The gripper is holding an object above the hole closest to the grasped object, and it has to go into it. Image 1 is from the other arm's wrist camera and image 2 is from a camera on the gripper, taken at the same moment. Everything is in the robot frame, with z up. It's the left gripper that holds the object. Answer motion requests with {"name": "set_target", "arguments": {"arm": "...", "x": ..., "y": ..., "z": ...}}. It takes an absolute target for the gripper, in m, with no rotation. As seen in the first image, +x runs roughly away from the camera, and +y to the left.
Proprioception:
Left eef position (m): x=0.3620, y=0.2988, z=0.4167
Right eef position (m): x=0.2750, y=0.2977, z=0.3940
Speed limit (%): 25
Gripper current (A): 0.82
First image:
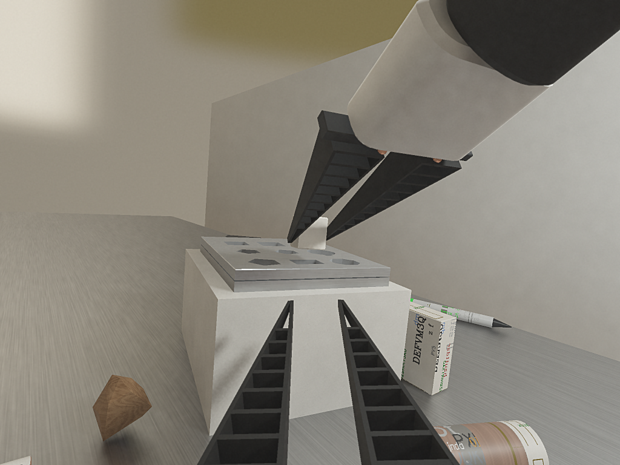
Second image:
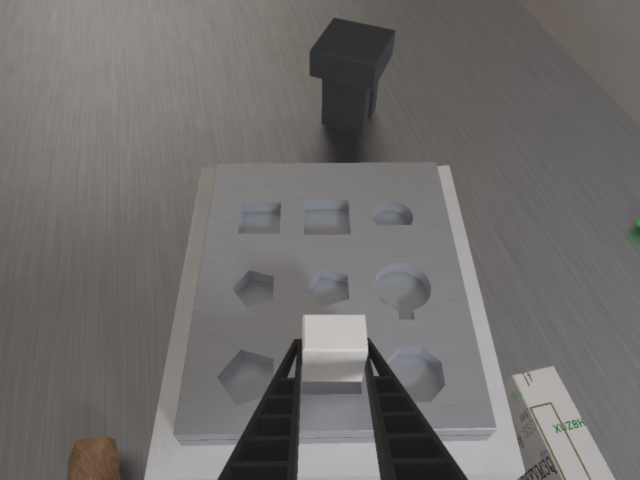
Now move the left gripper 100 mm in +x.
{"name": "set_target", "arguments": {"arm": "left", "x": 0.4620, "y": 0.2988, "z": 0.4167}}
